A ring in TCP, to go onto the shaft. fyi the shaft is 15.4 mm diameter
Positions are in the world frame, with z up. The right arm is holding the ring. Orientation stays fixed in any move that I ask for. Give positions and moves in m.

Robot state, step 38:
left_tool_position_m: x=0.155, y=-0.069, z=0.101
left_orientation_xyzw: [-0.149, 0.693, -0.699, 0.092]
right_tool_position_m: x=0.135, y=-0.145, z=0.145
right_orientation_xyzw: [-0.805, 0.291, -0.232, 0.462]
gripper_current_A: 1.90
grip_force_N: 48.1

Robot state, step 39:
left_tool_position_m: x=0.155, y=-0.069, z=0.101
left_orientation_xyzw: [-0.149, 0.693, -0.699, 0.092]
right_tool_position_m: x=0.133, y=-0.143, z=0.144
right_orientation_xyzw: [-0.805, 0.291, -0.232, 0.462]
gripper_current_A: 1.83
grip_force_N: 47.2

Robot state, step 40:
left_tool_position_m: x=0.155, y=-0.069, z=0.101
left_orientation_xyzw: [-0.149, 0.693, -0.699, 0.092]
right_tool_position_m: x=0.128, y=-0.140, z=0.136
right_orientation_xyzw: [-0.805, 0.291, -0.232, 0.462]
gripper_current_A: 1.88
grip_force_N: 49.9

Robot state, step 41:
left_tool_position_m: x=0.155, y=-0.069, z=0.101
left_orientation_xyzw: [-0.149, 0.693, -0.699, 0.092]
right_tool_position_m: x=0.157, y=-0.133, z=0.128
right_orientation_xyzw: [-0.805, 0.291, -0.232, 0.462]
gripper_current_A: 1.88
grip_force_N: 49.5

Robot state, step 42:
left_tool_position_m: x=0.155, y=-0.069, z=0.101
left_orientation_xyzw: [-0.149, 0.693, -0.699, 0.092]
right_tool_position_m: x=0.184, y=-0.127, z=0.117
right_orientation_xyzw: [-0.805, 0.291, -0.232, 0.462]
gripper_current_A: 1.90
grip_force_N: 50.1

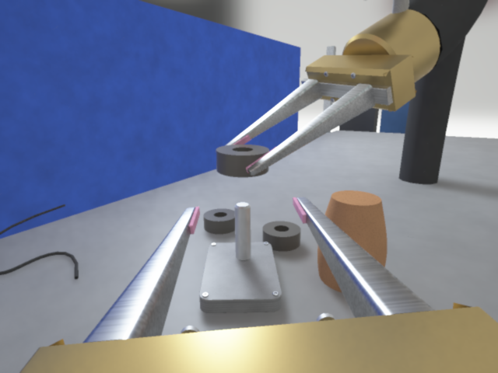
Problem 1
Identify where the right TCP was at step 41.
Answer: x=0.157, y=-0.133, z=0.128
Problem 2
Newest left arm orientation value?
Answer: [-0.149, 0.693, -0.699, 0.092]
